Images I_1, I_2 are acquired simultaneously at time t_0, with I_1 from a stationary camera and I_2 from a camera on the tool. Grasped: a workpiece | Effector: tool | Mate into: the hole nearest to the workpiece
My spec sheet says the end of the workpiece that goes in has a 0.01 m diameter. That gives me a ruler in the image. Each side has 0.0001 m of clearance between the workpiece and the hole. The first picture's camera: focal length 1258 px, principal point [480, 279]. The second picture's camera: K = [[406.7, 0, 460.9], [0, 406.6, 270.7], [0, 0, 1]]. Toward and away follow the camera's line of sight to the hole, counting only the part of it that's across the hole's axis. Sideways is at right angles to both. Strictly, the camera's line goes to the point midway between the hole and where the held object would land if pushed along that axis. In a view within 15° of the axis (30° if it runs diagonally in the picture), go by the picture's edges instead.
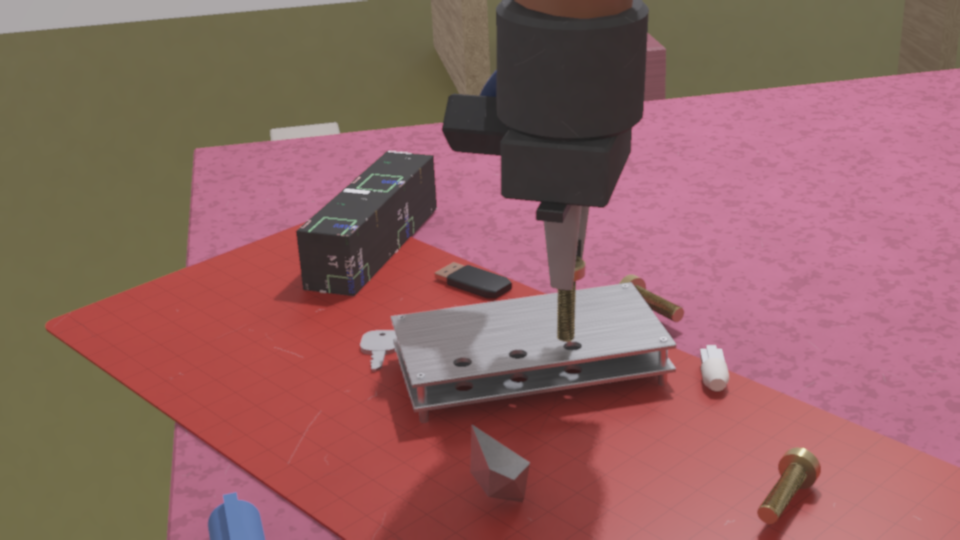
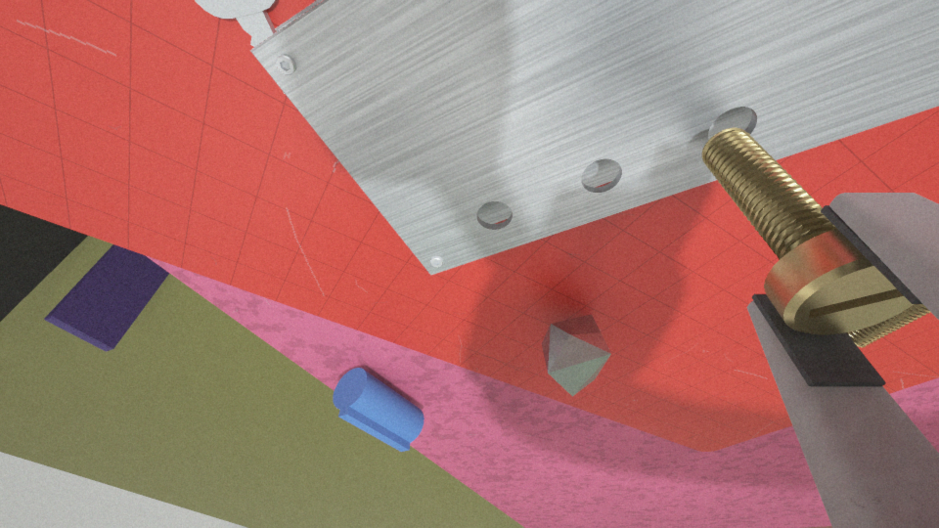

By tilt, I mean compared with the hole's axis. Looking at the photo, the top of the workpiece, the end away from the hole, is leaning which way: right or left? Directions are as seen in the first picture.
right

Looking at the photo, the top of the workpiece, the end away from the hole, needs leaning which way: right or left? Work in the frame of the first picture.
left

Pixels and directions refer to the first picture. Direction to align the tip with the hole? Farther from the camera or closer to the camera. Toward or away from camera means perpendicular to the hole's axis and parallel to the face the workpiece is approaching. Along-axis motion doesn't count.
farther

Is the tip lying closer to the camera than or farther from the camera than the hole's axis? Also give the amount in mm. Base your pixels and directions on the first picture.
closer, 1 mm

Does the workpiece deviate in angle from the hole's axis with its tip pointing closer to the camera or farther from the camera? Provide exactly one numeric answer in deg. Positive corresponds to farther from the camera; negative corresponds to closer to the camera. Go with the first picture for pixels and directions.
+0.5
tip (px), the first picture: [565, 337]
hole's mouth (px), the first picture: [572, 346]
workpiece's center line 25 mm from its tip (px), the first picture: [566, 296]
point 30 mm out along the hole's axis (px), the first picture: [571, 296]
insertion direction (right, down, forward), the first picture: [0.05, 0.89, 0.45]
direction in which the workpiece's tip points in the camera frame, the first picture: [0.01, 0.89, 0.46]
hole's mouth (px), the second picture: [732, 128]
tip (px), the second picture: [724, 147]
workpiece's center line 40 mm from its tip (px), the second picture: [836, 275]
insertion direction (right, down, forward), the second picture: [0.04, -0.72, 0.69]
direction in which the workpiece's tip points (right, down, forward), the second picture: [0.00, -0.72, 0.69]
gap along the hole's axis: 6 mm
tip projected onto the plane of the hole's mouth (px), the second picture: [714, 134]
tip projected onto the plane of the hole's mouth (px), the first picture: [565, 347]

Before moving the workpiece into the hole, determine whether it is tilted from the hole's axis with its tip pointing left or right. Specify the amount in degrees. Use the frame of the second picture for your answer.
left, 1.3°
